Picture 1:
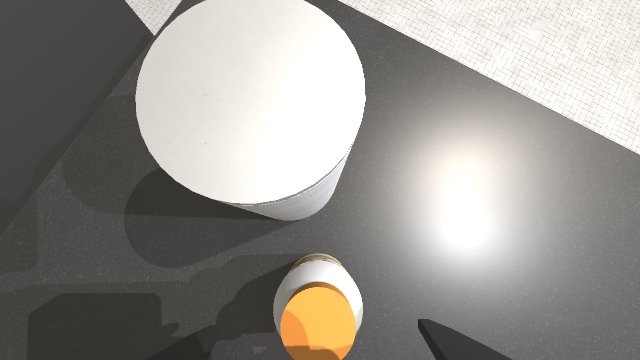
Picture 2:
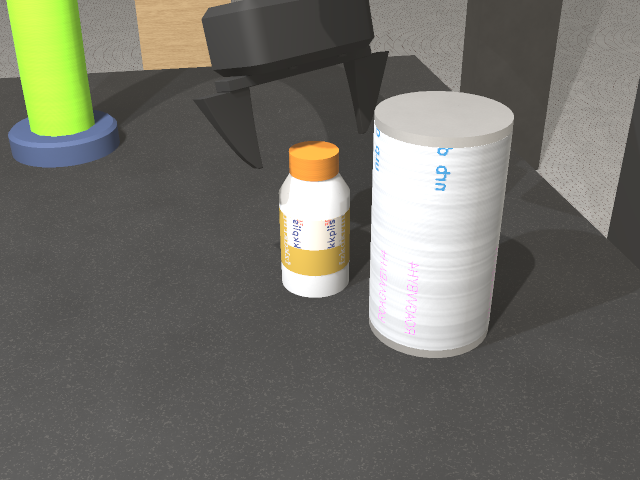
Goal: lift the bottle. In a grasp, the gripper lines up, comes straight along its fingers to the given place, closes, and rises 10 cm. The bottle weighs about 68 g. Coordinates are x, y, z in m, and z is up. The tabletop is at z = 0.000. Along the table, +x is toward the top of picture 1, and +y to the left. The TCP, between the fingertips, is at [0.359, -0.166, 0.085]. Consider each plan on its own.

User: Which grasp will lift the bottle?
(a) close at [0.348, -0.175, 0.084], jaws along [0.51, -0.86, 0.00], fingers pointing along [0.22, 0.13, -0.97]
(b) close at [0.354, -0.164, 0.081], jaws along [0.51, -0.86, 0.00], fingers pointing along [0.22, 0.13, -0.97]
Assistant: (b)

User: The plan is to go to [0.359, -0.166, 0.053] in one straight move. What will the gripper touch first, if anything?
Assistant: Nothing

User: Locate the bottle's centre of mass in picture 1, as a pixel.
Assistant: [318, 298]

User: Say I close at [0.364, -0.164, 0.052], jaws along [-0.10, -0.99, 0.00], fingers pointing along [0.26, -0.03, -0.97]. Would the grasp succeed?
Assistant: Yes

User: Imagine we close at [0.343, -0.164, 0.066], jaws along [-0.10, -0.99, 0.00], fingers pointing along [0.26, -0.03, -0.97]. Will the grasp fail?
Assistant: Yes

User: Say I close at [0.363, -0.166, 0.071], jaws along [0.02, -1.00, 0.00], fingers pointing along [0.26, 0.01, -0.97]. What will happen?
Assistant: It's held firmly, and lifts cleanly.

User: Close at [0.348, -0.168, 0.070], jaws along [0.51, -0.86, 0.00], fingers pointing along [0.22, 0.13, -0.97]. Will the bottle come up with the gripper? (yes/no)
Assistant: no

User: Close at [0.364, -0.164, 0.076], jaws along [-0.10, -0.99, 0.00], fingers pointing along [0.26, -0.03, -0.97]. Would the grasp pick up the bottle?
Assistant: Yes
